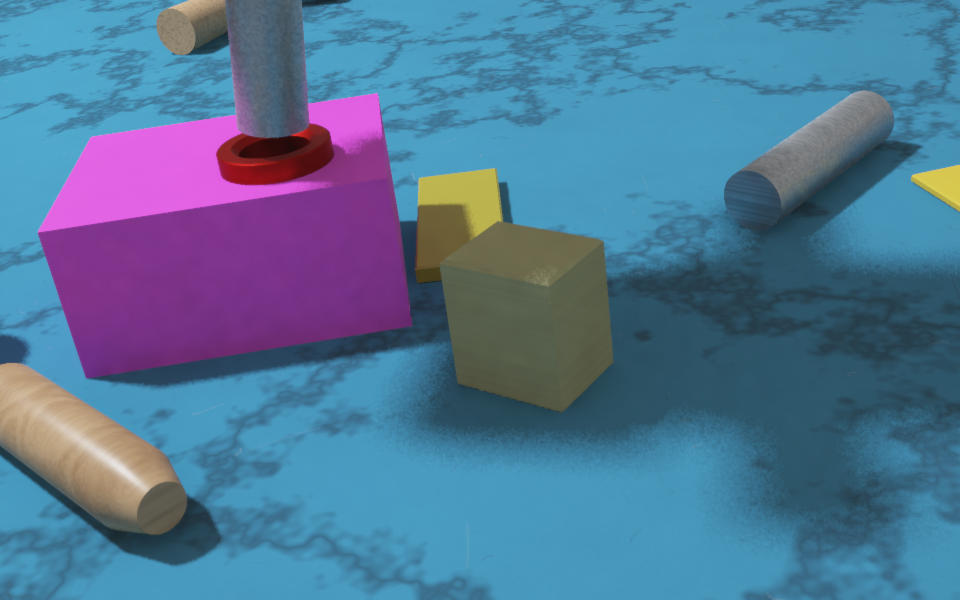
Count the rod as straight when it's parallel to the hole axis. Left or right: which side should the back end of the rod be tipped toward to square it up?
Left

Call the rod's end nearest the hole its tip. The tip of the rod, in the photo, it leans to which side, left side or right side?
left

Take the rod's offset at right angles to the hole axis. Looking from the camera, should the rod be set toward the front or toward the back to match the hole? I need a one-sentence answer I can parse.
It should be set toward the back.

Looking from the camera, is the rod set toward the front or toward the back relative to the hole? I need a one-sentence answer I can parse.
It is set toward the front.

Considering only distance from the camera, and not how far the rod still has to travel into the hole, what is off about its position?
It is too close to the camera

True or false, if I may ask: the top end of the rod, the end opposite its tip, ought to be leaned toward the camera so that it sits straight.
False

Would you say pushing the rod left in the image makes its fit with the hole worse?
No

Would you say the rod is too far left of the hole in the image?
No
